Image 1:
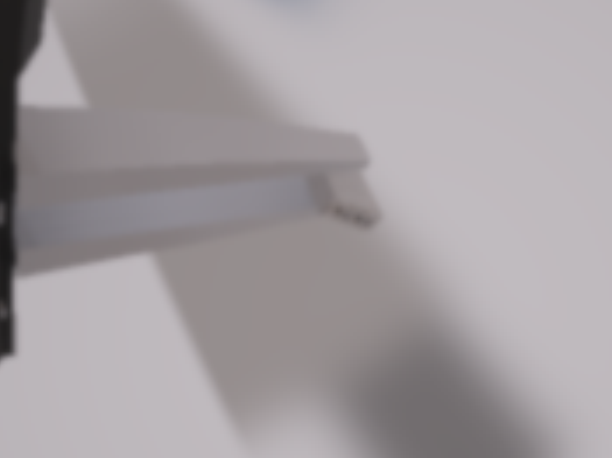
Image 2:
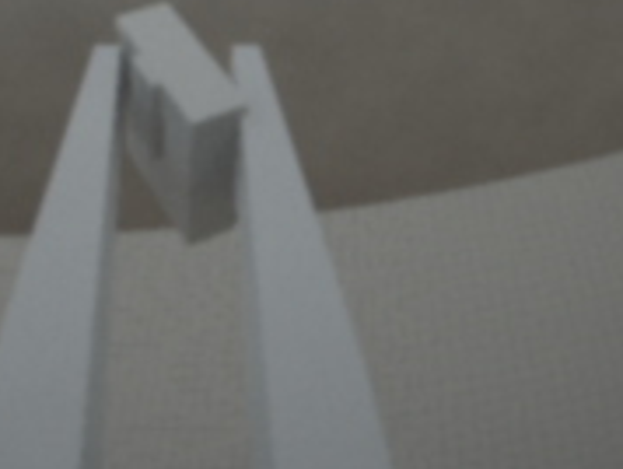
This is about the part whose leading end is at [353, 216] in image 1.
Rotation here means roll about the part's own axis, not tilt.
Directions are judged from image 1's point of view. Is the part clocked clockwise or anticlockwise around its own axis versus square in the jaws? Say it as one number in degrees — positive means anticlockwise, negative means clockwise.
-26
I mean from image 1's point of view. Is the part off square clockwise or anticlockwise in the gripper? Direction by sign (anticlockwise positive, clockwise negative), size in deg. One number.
-26
